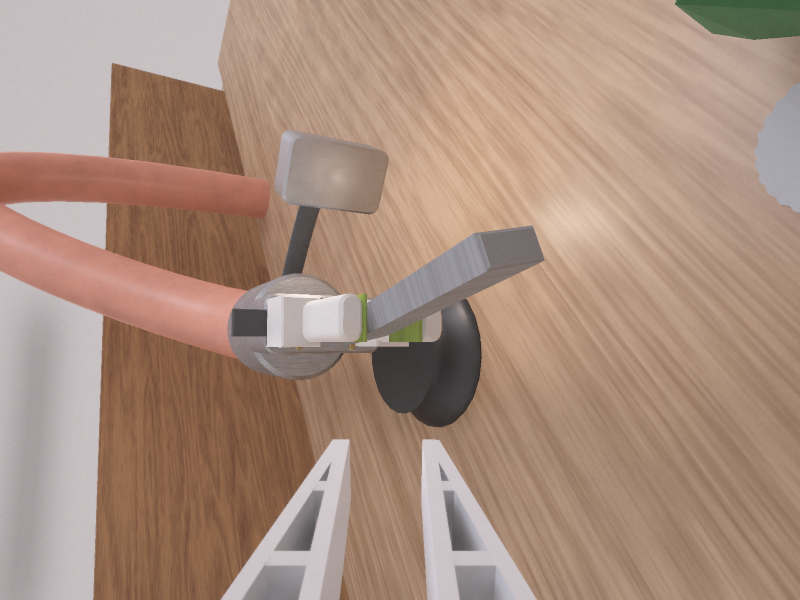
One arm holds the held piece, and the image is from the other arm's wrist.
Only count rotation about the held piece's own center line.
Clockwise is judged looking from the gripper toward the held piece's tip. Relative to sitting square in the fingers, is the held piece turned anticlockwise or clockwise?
Clockwise

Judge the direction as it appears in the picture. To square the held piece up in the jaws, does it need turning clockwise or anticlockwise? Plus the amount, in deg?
Clockwise, 12 deg

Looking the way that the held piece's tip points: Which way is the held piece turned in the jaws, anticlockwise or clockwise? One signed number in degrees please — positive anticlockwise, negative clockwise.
-12

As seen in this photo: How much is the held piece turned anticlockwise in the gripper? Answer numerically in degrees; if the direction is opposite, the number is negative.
12
